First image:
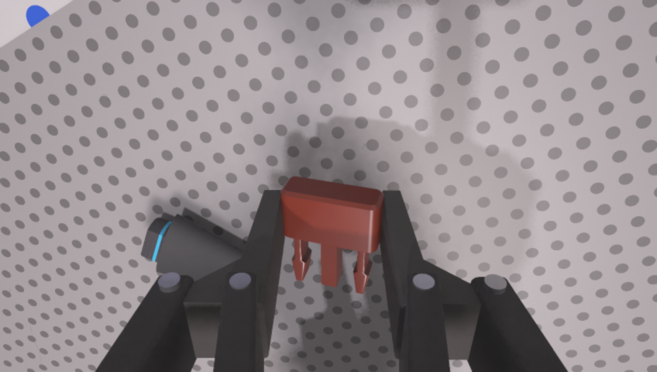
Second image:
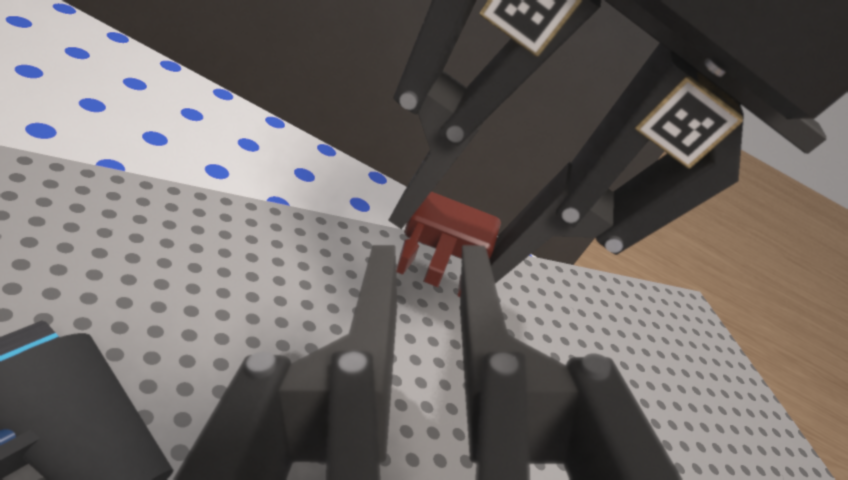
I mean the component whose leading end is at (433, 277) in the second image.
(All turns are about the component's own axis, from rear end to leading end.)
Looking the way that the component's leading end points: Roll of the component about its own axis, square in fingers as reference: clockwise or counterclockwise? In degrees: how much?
Clockwise, 16°

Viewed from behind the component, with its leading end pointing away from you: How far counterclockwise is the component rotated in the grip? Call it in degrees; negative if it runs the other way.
-16
